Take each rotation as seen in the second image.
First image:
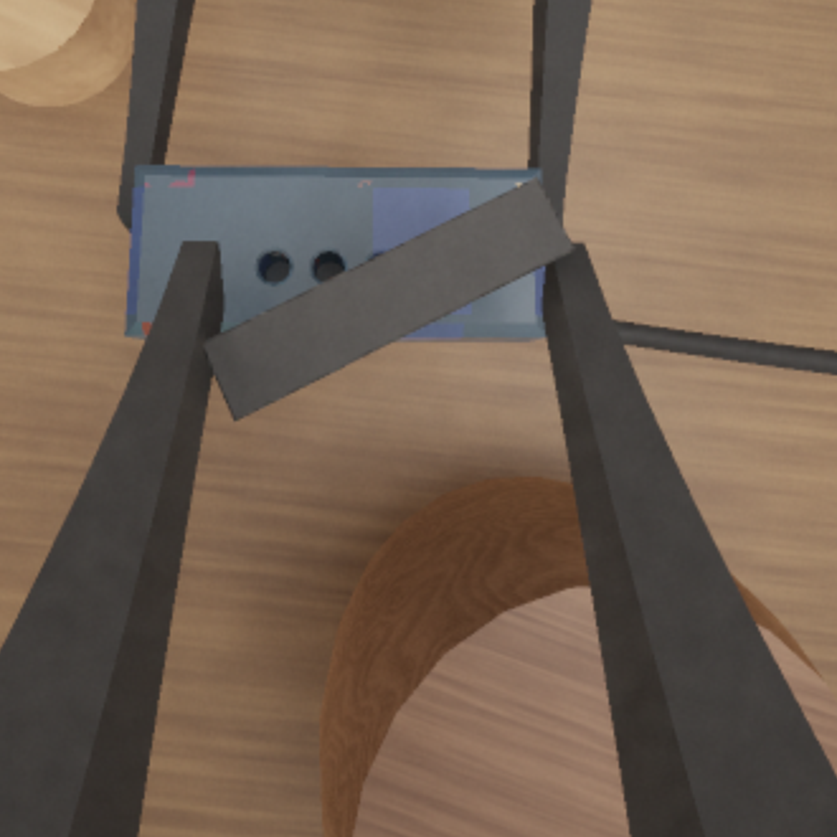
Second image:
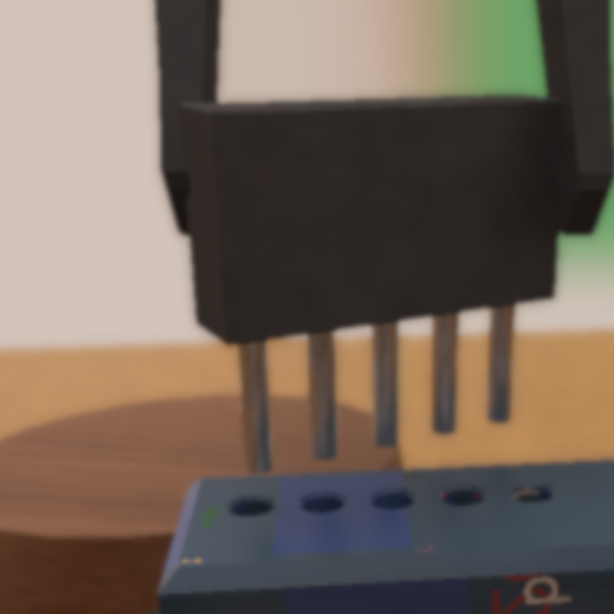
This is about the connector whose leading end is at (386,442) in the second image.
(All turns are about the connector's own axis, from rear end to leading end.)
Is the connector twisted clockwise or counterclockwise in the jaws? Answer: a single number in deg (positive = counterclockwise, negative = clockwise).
26
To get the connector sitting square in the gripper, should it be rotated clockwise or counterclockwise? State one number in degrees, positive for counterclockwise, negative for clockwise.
-26
